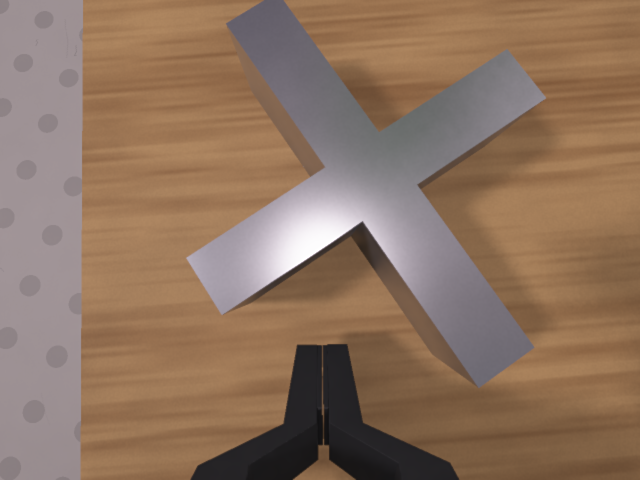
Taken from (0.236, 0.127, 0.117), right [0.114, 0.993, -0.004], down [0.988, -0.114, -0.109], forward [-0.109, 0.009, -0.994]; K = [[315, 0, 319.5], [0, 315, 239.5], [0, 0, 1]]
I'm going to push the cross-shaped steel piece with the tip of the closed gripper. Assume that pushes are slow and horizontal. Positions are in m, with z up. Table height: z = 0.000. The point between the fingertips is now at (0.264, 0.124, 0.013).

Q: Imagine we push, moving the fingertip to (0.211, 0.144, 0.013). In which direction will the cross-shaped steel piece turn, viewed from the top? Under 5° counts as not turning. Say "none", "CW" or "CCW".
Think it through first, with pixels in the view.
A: The push goes from (322, 364) to (362, 195).
In the view, it goes mostly up.
The center of mass is at (362, 192).
The push's line passes through the center of mass.
Pushing up, through the center of mass, slides it with almost no turn.
Answer: none

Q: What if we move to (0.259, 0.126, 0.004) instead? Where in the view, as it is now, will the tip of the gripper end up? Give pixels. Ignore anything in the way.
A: (326, 339)

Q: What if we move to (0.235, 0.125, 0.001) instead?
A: (314, 272)
